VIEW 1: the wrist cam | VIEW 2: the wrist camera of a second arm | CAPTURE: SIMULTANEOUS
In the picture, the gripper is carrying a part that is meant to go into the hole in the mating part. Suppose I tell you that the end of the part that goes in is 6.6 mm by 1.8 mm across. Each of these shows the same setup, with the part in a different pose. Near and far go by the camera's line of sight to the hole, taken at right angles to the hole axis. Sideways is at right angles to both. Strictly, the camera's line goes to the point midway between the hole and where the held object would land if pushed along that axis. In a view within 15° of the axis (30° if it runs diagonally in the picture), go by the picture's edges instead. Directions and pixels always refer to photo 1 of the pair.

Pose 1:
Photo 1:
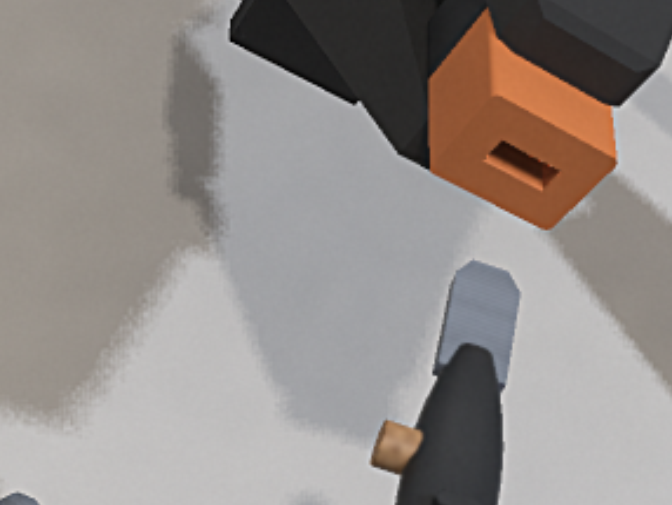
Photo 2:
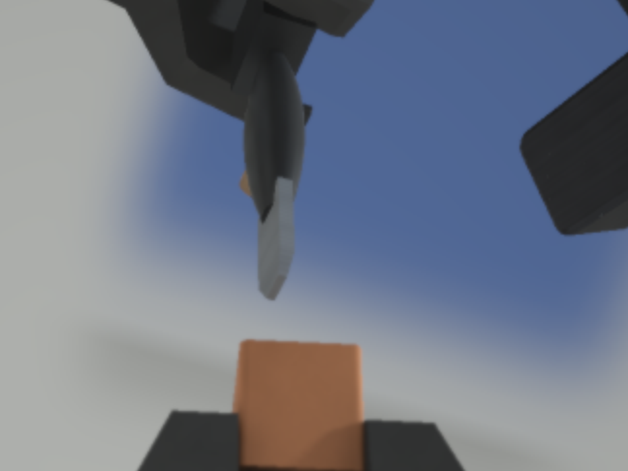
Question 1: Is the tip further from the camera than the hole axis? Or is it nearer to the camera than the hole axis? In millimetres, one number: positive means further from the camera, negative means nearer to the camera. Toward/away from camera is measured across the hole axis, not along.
-1.6
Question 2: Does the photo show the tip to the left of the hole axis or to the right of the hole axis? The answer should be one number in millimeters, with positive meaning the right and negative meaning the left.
-3.9
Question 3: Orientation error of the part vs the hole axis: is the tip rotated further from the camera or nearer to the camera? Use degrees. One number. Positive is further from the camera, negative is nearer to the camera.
7.1
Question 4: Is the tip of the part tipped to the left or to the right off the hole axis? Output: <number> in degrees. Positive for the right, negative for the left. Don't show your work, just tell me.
8.2
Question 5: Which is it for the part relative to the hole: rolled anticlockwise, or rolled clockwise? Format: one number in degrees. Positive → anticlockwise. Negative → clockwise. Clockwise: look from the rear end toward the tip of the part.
16.4
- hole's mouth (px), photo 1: [522, 166]
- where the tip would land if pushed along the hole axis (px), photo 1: [484, 158]

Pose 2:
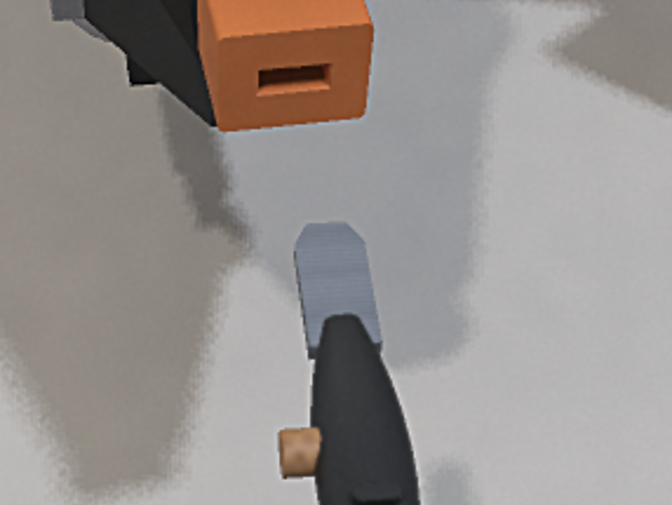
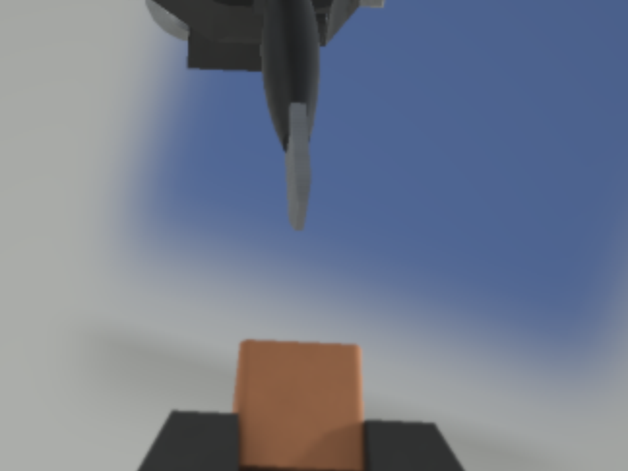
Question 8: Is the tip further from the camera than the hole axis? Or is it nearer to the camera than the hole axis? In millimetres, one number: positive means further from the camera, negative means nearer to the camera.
-1.5
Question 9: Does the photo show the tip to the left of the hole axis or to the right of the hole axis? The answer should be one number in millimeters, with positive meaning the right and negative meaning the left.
-1.0
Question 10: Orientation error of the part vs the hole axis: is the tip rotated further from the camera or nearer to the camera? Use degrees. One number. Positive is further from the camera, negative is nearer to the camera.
-0.5
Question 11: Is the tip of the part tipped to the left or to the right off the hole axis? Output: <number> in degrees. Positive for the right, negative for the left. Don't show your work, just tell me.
5.0
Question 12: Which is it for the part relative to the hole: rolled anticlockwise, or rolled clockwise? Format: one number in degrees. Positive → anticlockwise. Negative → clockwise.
0.8
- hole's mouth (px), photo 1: [294, 79]
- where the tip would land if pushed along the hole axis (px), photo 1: [281, 71]

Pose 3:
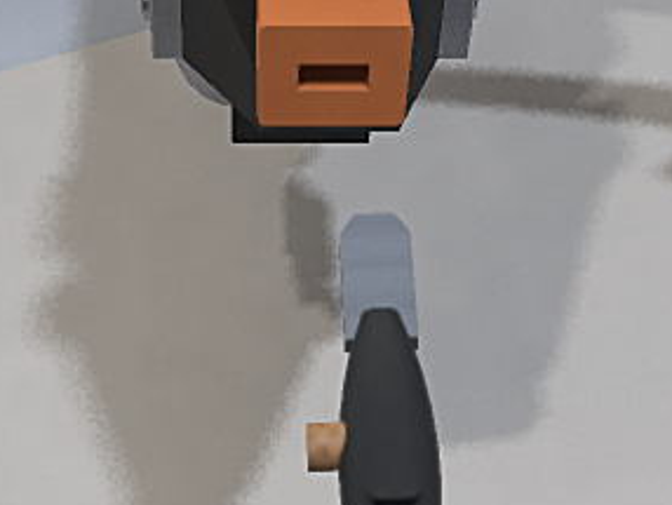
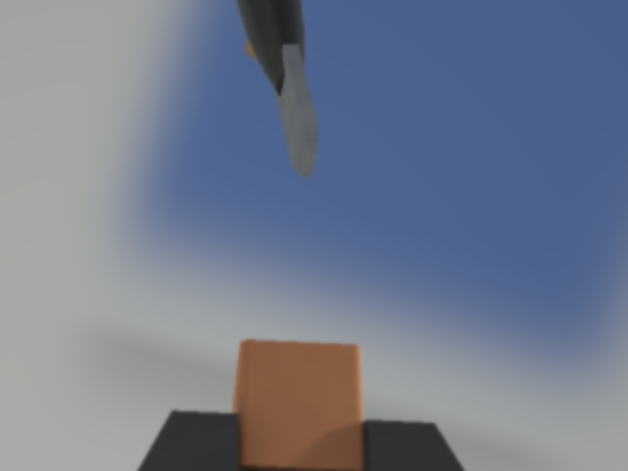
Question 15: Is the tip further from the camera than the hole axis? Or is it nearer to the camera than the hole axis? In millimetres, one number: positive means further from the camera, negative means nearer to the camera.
-1.4
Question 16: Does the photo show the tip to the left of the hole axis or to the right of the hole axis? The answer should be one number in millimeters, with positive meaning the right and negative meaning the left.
2.6
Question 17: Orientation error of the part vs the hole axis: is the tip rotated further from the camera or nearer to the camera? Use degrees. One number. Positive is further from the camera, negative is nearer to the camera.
-10.0
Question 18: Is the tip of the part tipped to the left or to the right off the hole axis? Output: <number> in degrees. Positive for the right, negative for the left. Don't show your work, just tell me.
1.6
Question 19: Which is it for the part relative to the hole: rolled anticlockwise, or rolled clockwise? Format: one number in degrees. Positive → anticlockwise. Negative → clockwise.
3.6
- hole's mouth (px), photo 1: [333, 77]
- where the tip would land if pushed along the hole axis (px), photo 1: [356, 61]

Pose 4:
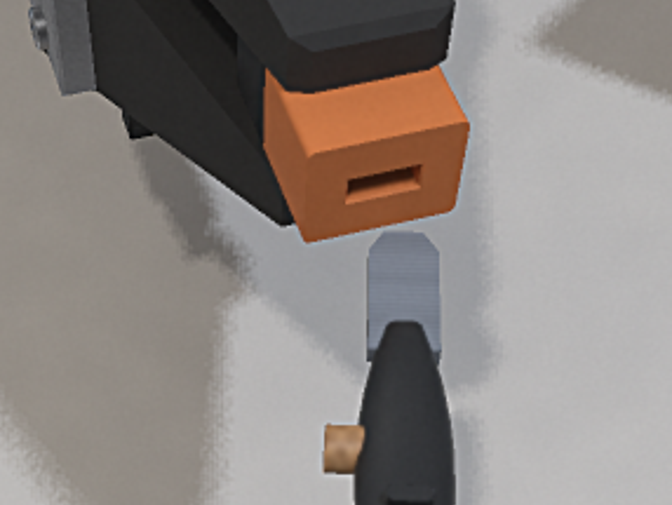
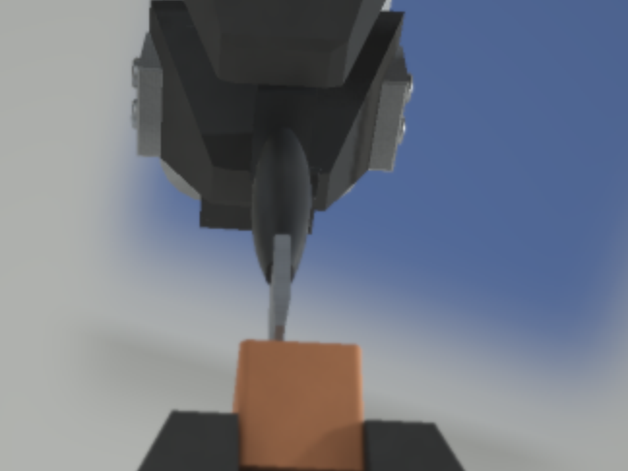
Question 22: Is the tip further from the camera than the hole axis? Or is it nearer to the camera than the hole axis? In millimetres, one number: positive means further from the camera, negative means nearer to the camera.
1.3
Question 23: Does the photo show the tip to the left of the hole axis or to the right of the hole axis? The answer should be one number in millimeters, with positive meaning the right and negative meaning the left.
-0.5
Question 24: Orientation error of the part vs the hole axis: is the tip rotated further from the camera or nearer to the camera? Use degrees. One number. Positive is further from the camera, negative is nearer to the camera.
10.1
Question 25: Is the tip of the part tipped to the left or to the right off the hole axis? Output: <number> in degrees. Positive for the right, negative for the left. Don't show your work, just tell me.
17.0
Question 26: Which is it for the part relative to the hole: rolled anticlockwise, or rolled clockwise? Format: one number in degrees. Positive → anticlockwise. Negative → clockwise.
0.0
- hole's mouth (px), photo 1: [384, 184]
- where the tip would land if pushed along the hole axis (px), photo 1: [383, 194]

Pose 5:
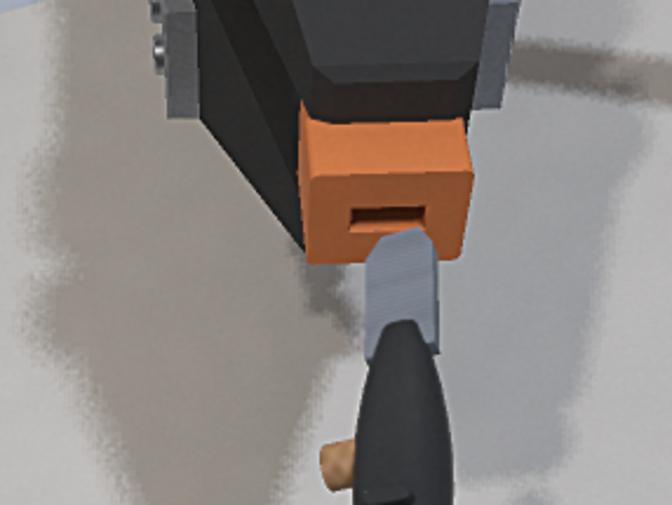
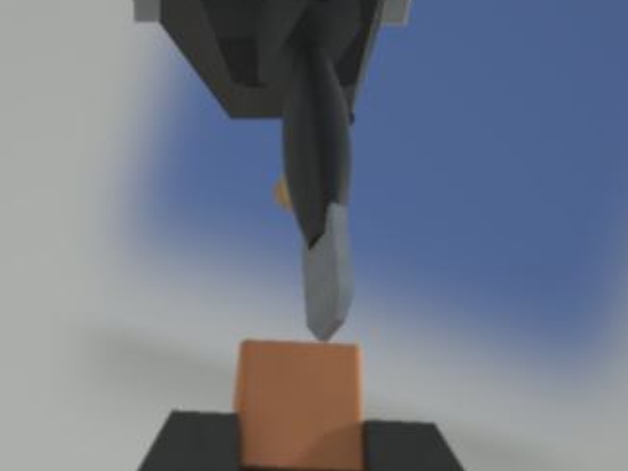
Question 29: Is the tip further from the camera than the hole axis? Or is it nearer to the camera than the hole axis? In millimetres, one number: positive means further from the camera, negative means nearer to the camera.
-3.9
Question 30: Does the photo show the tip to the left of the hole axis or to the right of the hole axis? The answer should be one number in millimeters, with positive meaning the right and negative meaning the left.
1.1
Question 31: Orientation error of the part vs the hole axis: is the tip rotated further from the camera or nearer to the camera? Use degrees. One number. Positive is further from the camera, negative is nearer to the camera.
-0.6
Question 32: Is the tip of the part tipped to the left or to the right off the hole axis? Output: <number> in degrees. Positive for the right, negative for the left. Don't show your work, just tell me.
6.0
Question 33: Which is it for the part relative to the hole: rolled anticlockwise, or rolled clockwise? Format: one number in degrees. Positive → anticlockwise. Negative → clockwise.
23.6
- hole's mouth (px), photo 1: [387, 219]
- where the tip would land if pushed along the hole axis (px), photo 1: [394, 187]

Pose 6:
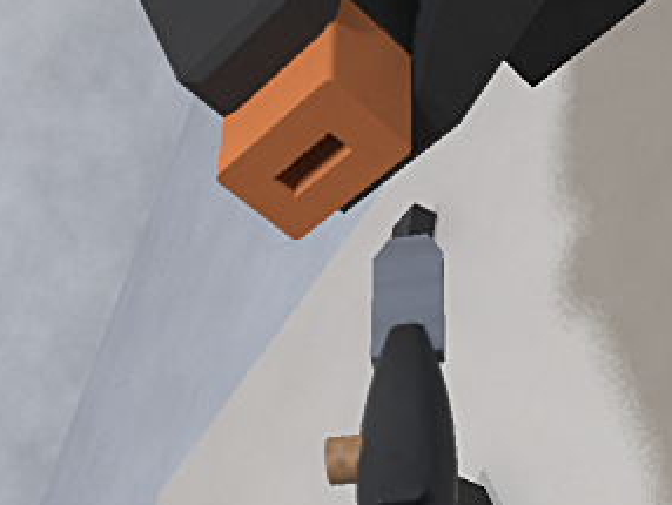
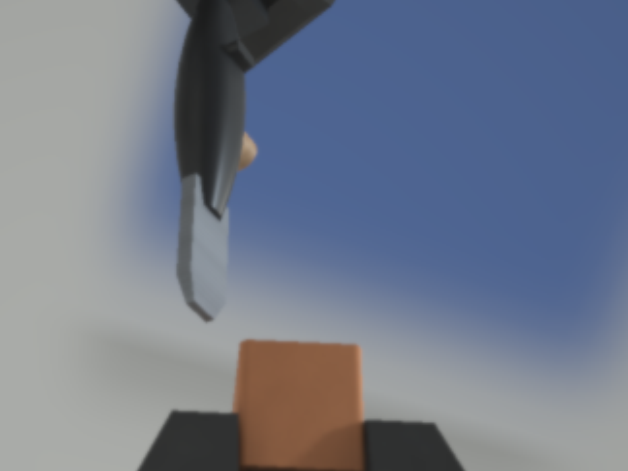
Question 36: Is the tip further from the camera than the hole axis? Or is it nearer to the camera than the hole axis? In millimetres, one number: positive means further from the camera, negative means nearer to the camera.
3.9
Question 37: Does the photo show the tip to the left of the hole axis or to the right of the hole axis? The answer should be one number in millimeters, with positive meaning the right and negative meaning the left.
9.6
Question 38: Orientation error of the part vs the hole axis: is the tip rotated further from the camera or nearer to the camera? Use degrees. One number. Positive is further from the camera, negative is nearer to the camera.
0.0
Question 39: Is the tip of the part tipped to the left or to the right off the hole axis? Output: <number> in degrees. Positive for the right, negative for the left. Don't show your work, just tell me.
0.0
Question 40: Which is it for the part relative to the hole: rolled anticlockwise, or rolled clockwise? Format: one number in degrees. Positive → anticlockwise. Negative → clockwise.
-34.5
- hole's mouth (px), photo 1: [312, 164]
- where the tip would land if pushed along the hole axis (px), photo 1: [408, 197]
